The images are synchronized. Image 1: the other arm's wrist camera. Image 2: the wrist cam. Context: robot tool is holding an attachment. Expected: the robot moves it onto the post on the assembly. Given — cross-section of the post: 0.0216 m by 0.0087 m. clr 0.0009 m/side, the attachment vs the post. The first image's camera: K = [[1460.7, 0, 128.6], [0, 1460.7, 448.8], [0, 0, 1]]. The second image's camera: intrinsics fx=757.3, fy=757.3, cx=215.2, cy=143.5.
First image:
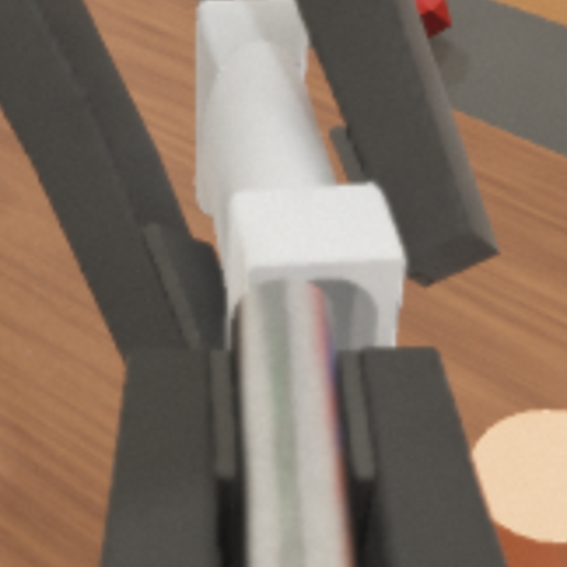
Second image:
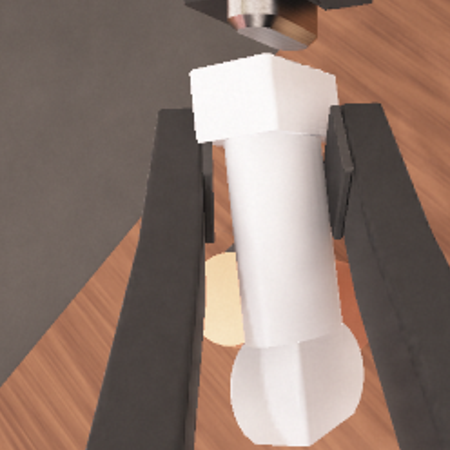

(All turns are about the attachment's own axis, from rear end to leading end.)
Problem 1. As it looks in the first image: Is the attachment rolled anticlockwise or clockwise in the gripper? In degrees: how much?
Clockwise, 31 deg
